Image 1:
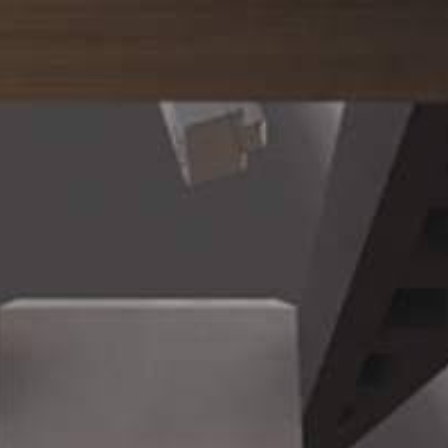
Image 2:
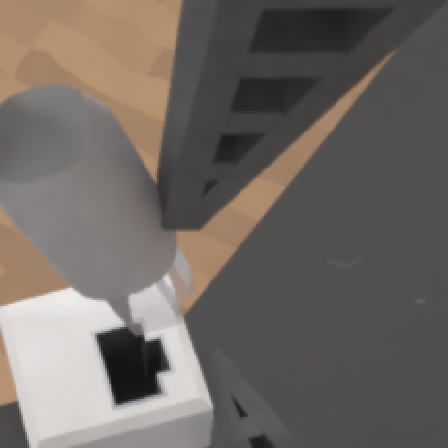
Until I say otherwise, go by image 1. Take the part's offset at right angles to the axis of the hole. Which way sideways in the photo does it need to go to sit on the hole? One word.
left
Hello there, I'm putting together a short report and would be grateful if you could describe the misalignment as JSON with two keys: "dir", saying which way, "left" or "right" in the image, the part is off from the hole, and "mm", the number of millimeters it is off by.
{"dir": "right", "mm": 4.1}
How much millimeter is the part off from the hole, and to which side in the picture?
4.1 mm to the right
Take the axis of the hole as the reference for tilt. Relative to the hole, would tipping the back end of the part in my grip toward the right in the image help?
Yes
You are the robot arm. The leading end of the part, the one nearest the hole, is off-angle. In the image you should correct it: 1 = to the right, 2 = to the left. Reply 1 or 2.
2
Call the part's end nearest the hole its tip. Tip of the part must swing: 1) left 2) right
1
